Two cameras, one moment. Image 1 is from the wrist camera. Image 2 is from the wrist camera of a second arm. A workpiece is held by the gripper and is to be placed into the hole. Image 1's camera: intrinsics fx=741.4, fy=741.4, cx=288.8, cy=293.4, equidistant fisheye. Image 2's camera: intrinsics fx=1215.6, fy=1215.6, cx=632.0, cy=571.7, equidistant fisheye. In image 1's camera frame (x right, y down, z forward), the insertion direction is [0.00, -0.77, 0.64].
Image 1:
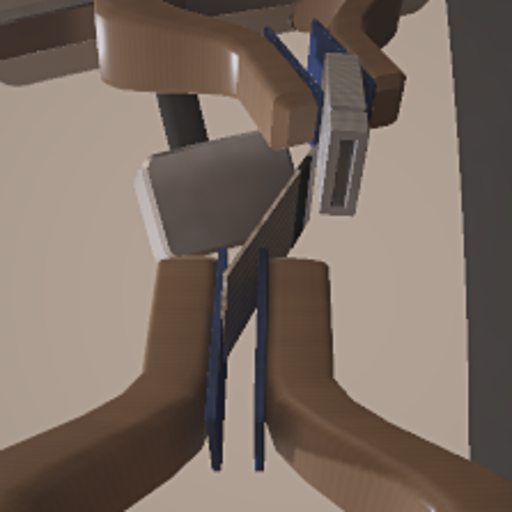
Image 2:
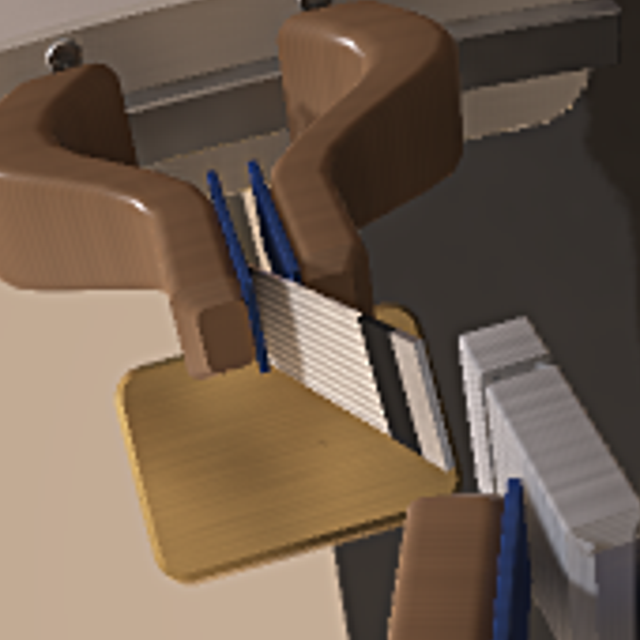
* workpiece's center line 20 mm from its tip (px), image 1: [273, 242]
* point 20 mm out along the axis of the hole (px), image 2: [431, 279]

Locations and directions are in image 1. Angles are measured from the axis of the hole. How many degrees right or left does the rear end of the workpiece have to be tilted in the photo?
15° right.

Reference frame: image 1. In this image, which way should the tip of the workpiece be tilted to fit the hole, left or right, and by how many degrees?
Left, 15 degrees
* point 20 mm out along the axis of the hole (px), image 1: [350, 269]
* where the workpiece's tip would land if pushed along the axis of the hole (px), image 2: [444, 427]
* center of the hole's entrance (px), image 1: [343, 175]
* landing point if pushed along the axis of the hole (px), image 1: [311, 172]
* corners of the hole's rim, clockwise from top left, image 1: [342, 140], [355, 141], [344, 207], [332, 206]
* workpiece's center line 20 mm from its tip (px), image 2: [328, 350]
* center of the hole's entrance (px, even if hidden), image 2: [502, 406]
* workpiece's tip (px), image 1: [311, 183]

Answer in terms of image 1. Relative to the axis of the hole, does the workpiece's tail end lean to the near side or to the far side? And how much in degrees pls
near side, 19°

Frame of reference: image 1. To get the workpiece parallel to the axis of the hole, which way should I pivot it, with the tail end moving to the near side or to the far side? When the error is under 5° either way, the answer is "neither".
far side

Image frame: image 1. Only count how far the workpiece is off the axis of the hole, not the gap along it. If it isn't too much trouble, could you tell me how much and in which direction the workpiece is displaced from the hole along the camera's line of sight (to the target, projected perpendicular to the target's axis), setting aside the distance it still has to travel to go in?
1 mm toward the camera

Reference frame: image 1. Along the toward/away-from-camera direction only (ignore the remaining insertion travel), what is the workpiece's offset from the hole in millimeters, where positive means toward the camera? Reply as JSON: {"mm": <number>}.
{"mm": 1}

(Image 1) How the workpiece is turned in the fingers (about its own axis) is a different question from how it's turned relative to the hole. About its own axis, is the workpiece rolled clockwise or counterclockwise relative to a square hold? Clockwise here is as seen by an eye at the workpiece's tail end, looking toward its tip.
clockwise
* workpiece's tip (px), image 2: [434, 407]
